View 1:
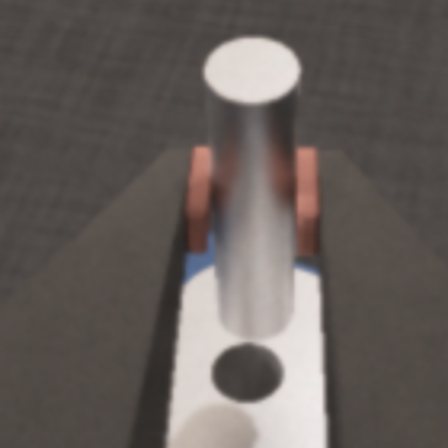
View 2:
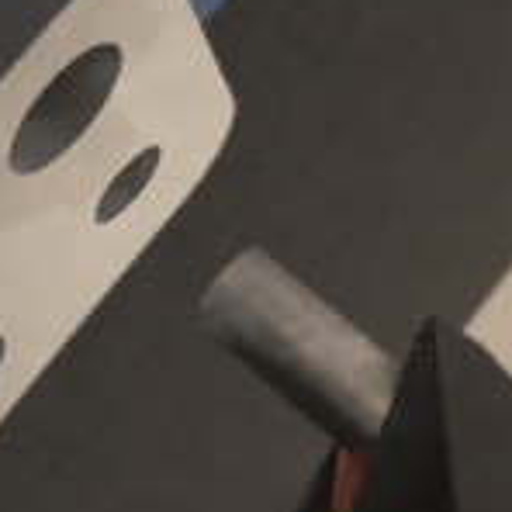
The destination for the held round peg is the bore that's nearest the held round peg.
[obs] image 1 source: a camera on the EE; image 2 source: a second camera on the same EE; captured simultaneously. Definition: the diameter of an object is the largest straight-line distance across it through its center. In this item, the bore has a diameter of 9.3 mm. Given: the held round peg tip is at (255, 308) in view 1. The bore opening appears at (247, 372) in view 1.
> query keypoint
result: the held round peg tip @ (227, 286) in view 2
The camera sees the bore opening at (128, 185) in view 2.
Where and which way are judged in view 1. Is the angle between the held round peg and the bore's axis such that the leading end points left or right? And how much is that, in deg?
0 deg

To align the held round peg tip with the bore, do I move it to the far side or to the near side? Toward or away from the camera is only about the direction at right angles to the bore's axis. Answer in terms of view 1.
Far side

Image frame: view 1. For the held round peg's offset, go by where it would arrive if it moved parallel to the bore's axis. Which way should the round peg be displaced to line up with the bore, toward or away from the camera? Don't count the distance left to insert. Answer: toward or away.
away

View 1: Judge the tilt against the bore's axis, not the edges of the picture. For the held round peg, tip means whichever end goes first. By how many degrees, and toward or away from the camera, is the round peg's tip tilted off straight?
3 degrees, away from the camera.
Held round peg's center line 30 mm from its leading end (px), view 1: (252, 130)
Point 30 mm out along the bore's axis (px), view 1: (246, 205)
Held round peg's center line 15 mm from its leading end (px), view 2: (350, 390)
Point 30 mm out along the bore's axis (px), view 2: (373, 385)
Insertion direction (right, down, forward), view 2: [-0.78, -0.62, 0.10]
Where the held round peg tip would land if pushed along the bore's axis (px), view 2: (116, 195)
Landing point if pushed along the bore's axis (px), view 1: (255, 380)
